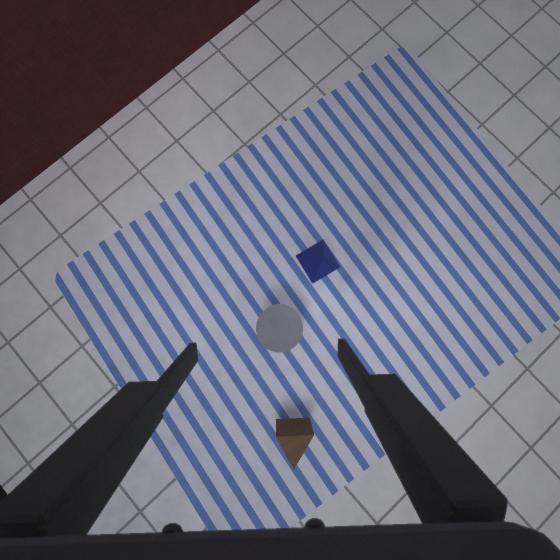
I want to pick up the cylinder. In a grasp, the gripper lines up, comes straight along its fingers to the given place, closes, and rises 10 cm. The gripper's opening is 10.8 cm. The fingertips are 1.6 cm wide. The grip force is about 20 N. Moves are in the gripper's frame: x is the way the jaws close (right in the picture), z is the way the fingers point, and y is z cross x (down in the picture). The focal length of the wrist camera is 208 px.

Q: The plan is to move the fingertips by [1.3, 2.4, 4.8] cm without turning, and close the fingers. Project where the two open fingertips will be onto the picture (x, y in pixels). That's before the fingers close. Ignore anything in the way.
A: [230, 349] and [336, 346]

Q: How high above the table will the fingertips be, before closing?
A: 0.8 cm

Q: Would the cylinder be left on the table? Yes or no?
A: Yes
